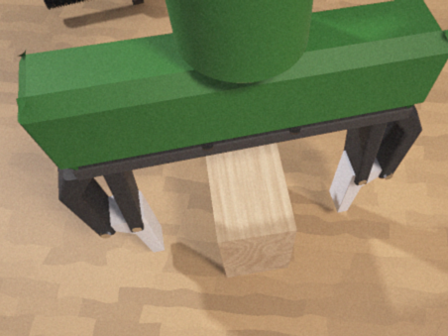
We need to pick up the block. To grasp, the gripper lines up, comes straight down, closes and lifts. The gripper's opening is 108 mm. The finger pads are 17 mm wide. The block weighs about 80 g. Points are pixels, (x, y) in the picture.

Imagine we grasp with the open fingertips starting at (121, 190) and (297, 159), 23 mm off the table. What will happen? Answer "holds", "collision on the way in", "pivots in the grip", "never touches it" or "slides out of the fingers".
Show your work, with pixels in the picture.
Way in: clear.
The fingers overlap it by 32 mm from their tips.
Width at the pads: 39 mm
Once gripped, the pads press on it about 5° from head-on.
Weight: about 80 g
Center of mass: (248, 205), 29 mm horizontally from the middle of where it's gripped
The pads can hold that.
Answer: holds
